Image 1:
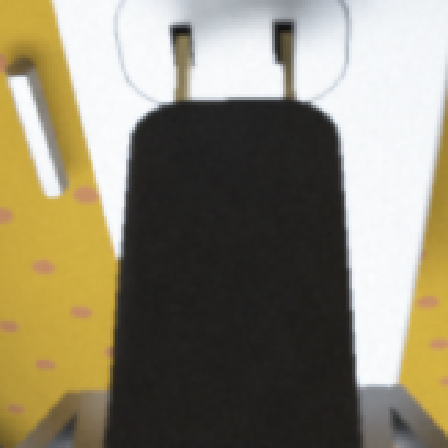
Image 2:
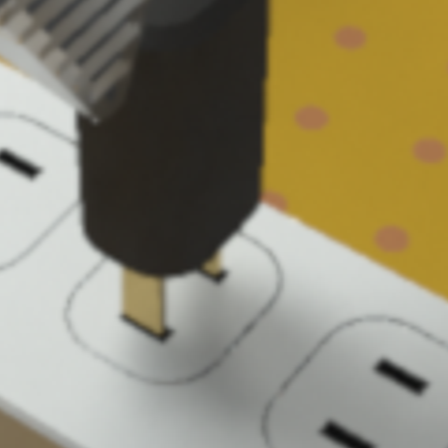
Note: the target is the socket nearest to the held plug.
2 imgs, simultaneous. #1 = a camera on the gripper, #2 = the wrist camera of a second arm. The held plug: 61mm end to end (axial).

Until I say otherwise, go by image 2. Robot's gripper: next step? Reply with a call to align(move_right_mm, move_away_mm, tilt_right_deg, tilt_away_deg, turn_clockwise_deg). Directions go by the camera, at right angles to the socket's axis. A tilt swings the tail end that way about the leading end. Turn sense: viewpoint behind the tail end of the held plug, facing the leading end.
align(0.3, 0.3, 0, 0, 0)
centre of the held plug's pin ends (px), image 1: [236, 50]
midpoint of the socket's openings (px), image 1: [233, 44]
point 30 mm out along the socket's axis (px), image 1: [230, 233]
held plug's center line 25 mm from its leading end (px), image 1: [235, 204]
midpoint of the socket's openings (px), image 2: [174, 295]
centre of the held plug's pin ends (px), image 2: [172, 291]
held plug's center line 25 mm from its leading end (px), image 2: [172, 168]
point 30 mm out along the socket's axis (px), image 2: [173, 145]
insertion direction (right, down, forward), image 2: [-0.02, 0.65, 0.76]
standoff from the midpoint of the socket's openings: 1 mm
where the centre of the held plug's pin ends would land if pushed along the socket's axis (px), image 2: [172, 296]
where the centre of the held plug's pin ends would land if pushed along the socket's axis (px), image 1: [236, 44]
